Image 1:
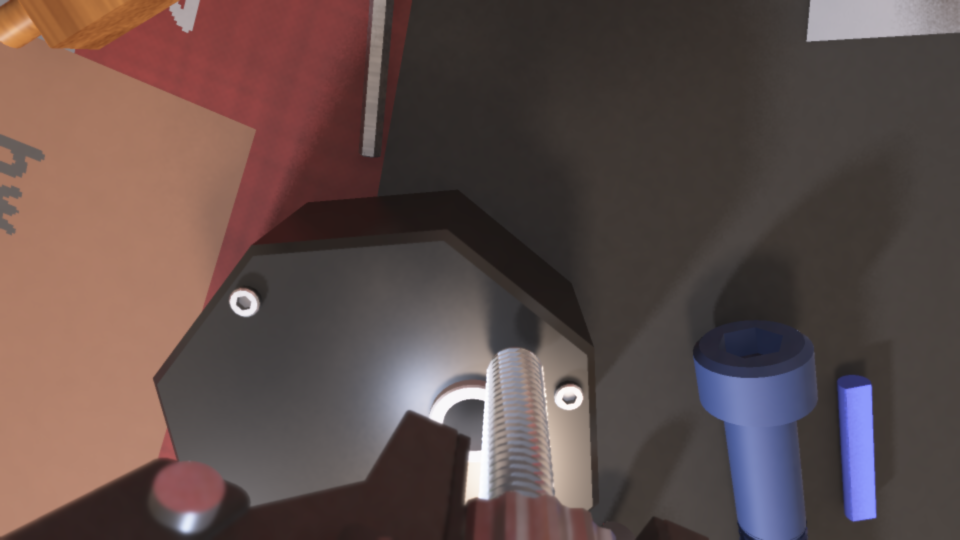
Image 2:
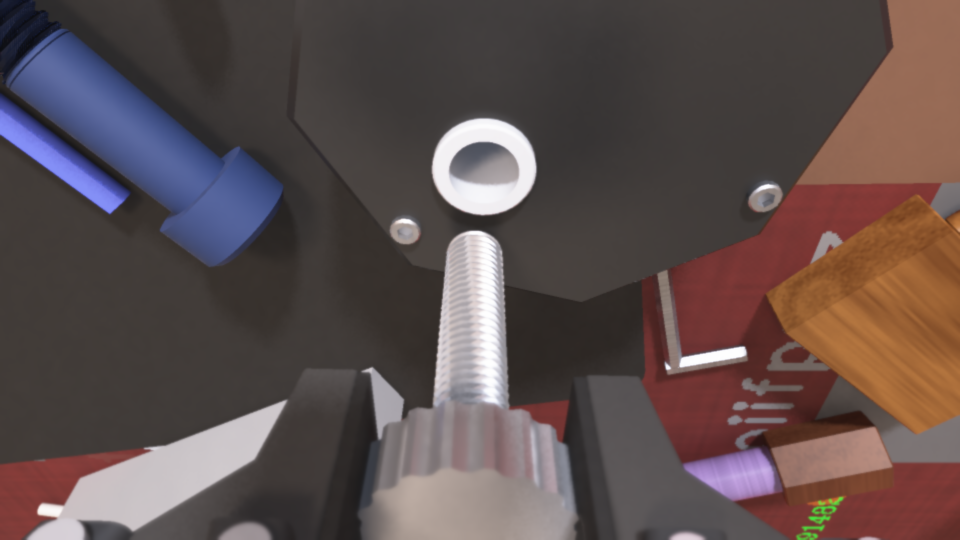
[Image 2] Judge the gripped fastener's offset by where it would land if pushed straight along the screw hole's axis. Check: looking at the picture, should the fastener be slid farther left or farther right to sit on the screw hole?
Farther right

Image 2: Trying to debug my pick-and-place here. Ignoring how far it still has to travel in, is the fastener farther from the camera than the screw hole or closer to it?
Farther

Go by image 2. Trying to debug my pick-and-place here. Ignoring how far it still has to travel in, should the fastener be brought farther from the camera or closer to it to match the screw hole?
Closer

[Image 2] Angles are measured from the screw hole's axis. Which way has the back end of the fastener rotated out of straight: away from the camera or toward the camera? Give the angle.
Toward the camera, 3°
